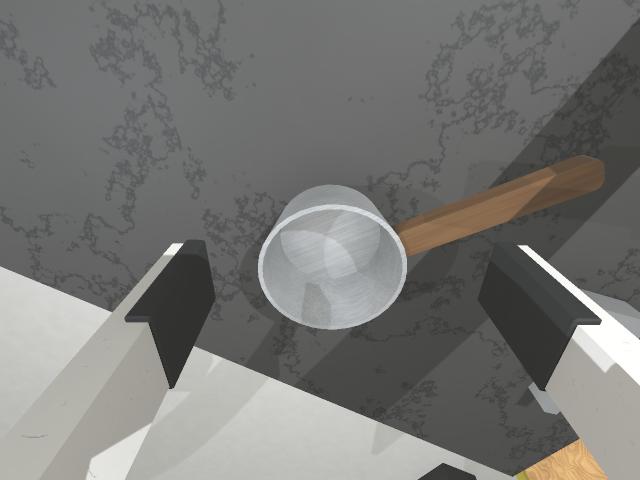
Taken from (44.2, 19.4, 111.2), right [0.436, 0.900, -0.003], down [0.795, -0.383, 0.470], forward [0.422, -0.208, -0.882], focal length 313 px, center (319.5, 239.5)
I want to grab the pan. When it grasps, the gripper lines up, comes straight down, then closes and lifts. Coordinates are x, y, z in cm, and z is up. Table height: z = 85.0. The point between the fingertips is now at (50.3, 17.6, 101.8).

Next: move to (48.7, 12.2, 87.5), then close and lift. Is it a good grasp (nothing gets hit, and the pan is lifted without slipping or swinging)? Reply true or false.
false

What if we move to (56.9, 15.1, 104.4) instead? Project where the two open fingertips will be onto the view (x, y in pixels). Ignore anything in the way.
(236, 458) and (488, 460)

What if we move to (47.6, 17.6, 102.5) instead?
(153, 217) and (476, 218)

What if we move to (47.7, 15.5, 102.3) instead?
(108, 243) and (412, 245)

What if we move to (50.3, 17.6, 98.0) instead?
(236, 224) and (446, 225)
